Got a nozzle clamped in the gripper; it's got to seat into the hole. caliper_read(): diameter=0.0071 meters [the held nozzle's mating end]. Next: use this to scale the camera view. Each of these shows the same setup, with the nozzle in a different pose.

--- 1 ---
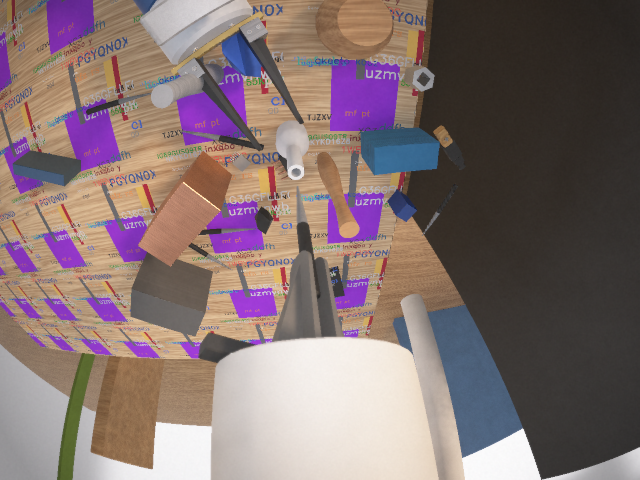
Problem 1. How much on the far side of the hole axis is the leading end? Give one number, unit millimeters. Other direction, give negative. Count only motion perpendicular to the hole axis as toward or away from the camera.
-0.2
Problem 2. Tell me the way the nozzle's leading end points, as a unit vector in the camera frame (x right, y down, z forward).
[-0.15, -0.66, 0.73]

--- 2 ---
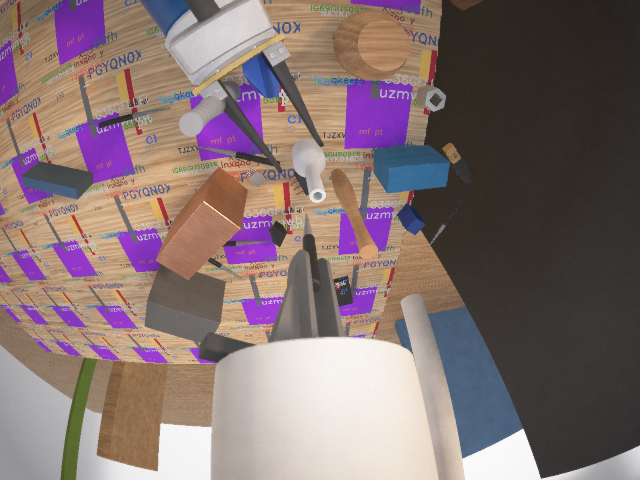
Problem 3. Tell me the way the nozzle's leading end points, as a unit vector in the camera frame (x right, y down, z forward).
[-0.09, -0.43, 0.90]

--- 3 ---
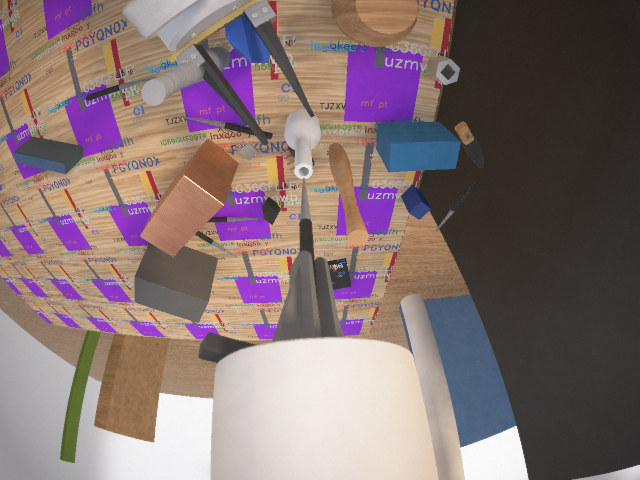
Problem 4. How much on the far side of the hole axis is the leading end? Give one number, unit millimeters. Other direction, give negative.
0.0
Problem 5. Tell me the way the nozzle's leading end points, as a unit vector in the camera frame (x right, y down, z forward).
[-0.08, -0.73, 0.68]

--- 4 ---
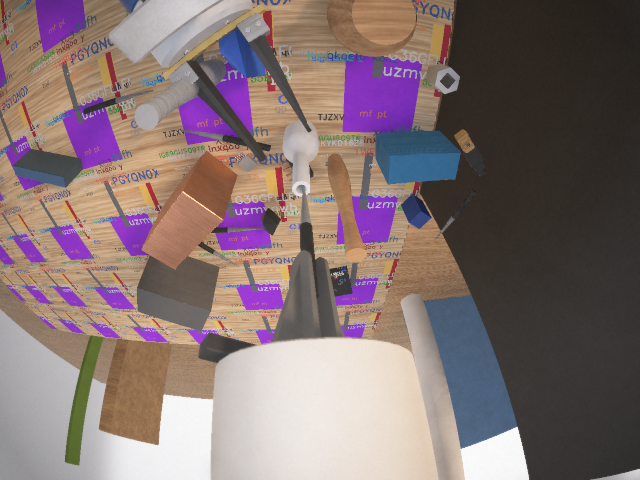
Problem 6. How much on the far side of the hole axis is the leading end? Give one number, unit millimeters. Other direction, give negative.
-2.8
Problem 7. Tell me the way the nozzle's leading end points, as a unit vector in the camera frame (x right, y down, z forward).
[-0.09, -0.66, 0.74]

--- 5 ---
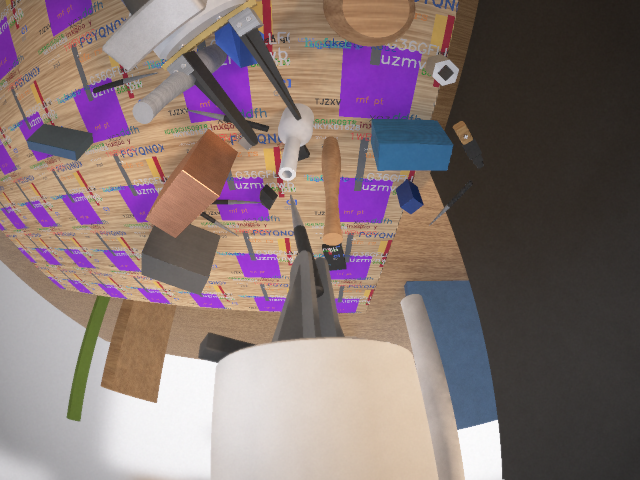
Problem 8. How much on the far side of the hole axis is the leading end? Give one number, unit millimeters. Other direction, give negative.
+1.1
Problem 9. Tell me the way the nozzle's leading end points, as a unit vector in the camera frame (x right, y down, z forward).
[-0.22, -0.59, 0.78]

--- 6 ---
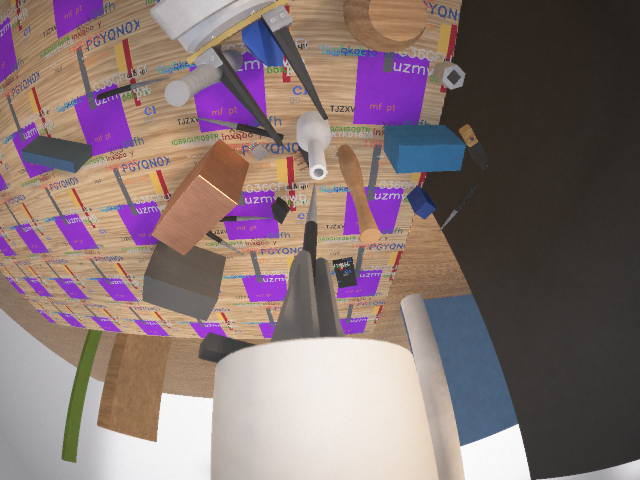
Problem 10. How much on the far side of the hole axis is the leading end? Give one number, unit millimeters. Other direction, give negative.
-0.5
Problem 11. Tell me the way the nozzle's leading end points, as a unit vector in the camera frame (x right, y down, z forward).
[0.01, -0.70, 0.72]

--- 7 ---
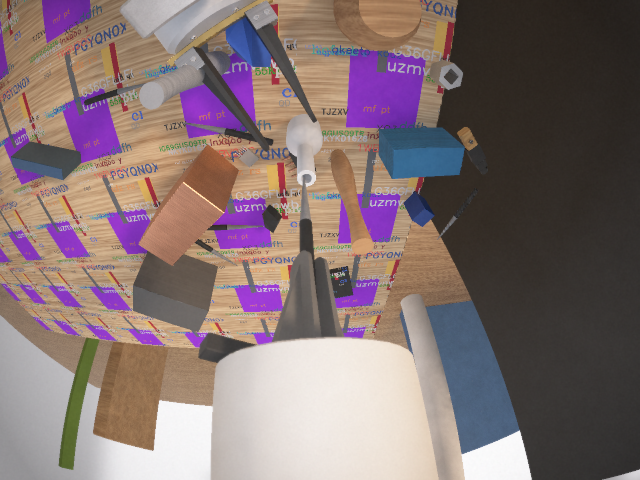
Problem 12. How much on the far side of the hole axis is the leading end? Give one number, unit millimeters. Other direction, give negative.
-1.2
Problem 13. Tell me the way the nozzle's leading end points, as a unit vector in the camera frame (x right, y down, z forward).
[-0.08, -0.73, 0.68]

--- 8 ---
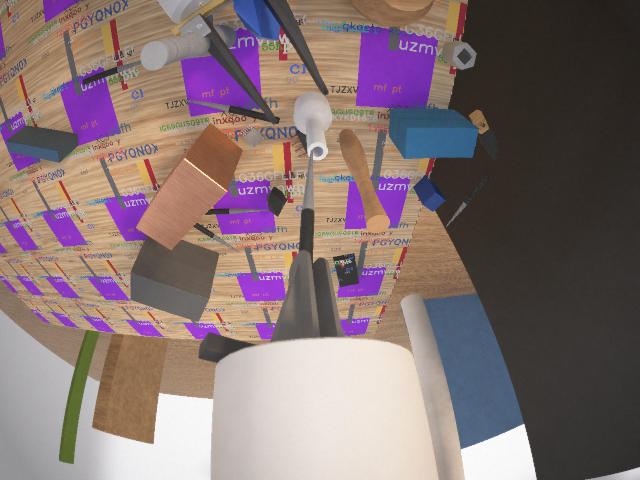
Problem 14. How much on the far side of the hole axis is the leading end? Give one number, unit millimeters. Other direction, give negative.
-3.0
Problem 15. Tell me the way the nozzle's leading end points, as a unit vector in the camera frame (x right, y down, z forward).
[0.01, -0.90, 0.43]
